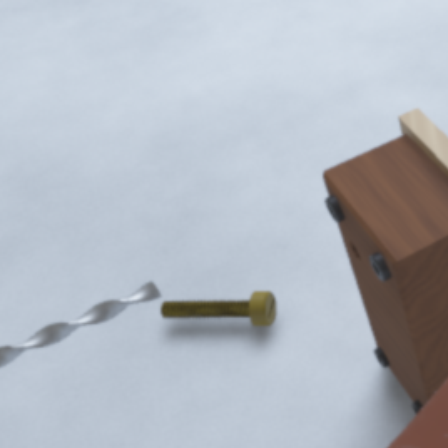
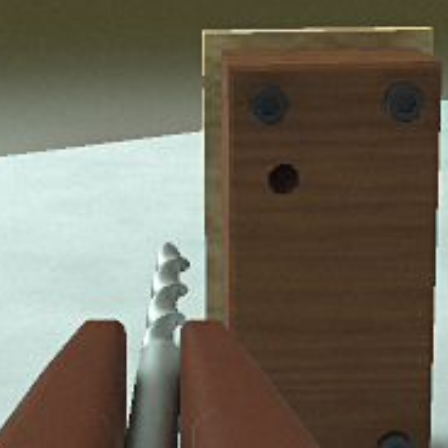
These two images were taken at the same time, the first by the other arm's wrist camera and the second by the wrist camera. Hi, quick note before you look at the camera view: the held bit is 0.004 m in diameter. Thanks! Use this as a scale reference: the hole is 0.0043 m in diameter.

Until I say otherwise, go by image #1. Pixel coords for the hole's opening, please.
(354, 250)
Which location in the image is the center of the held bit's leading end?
(157, 288)
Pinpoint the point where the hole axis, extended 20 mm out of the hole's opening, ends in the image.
(265, 295)
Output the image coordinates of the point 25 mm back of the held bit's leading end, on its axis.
(27, 344)
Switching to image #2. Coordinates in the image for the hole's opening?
(283, 179)
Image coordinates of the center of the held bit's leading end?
(173, 256)
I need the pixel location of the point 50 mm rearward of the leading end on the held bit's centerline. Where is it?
(153, 426)
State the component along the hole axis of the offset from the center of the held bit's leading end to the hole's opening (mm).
37 mm
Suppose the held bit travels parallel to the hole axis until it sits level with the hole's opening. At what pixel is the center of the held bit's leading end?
(169, 189)
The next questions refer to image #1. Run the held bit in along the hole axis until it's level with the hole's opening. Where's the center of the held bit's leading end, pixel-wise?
(322, 210)
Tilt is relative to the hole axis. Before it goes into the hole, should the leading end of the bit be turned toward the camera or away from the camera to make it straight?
away
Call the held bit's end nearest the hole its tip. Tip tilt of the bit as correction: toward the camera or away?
As correction, the tip should be tilted 2° away from the camera.
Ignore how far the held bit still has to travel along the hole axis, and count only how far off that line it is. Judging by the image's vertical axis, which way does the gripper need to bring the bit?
Down
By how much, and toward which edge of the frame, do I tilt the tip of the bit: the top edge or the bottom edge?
2° toward the top edge
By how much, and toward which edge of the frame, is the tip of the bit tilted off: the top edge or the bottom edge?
2° toward the bottom edge
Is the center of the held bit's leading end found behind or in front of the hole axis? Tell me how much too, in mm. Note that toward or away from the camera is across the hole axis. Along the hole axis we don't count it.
behind, 12 mm
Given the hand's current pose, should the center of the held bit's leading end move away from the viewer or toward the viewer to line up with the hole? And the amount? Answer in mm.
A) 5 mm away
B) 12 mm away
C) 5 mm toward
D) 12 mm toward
D
